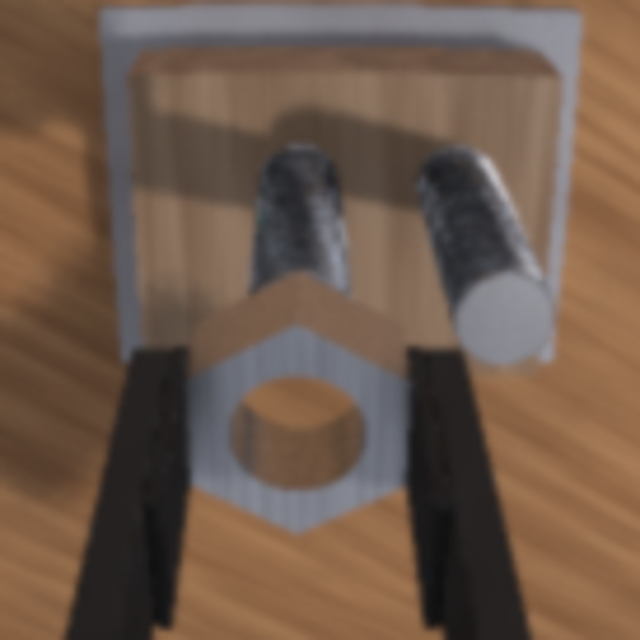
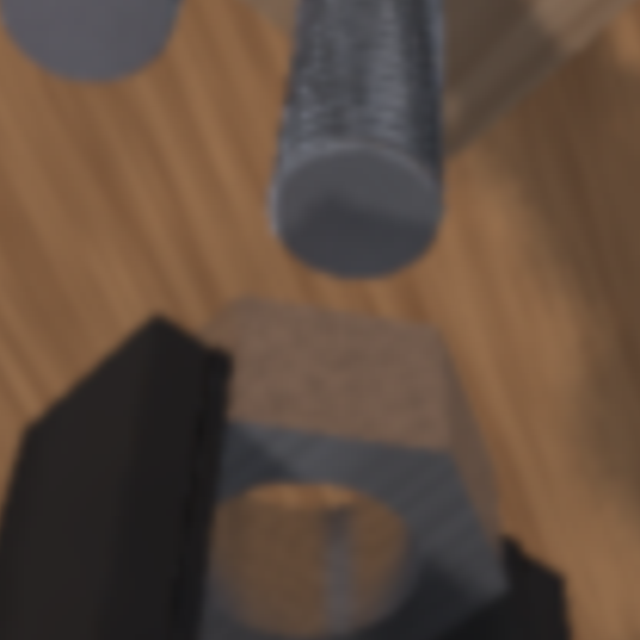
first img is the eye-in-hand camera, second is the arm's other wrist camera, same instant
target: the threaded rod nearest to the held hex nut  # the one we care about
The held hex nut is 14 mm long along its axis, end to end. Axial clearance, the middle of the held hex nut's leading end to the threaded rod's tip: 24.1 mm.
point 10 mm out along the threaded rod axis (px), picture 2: [349, 289]
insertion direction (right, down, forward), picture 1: [0.00, -0.47, 0.88]
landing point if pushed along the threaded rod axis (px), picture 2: [325, 242]
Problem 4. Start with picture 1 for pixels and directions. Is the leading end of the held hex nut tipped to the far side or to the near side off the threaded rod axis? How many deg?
near side, 4°
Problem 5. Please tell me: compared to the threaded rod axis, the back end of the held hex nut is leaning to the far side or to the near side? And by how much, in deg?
far side, 4°
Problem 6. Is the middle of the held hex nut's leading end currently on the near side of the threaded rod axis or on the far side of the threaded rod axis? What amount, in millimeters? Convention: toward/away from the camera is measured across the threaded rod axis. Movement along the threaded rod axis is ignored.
near side, 4 mm
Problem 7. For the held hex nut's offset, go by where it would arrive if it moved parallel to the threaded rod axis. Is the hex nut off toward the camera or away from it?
toward
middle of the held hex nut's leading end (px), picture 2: [306, 434]
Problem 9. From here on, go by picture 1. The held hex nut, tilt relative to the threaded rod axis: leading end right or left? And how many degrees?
right, 1°
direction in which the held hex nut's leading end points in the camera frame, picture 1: [0.02, -0.52, 0.85]
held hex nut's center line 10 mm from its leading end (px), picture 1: [298, 418]
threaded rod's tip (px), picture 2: [355, 216]
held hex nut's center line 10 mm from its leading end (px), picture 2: [304, 527]
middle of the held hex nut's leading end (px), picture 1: [299, 374]
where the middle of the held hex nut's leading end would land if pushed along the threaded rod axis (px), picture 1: [299, 295]
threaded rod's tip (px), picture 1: [299, 320]
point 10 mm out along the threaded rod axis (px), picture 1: [299, 351]
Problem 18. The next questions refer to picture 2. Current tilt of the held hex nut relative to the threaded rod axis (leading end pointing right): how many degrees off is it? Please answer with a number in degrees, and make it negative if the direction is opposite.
-3
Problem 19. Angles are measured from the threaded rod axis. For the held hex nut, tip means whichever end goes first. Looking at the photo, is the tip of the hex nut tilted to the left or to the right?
To the left.
